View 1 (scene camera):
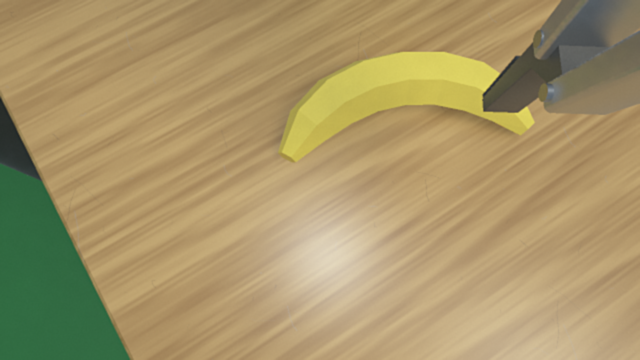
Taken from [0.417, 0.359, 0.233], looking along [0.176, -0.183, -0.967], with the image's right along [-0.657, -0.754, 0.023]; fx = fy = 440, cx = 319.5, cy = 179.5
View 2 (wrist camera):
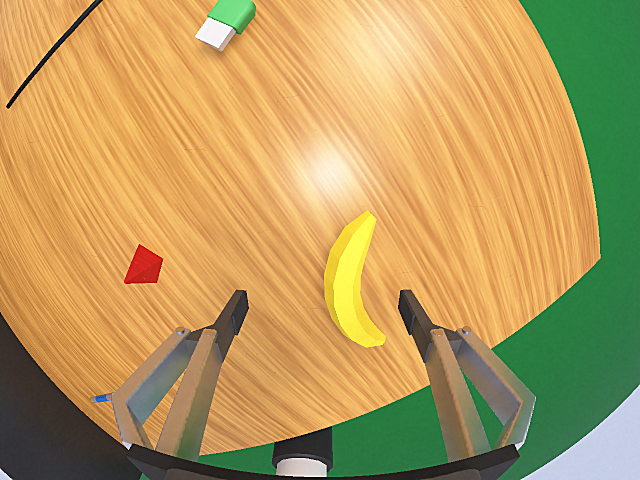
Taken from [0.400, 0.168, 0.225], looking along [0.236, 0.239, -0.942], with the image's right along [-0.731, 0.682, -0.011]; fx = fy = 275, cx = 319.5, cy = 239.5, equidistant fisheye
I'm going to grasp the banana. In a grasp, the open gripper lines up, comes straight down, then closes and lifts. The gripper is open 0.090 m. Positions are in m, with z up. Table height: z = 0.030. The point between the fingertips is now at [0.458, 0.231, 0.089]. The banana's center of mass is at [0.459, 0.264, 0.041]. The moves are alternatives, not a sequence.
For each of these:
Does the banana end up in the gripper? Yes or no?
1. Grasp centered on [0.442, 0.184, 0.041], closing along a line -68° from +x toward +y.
No
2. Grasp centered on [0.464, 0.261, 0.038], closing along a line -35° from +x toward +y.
Yes
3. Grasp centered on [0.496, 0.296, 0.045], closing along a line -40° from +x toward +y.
No
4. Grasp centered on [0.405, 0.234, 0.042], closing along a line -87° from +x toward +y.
No
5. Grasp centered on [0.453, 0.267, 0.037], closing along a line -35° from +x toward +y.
Yes
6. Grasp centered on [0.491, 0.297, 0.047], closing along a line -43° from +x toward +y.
No
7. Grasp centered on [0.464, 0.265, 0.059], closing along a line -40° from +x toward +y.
No
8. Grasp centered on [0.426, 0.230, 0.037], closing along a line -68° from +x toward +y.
Yes
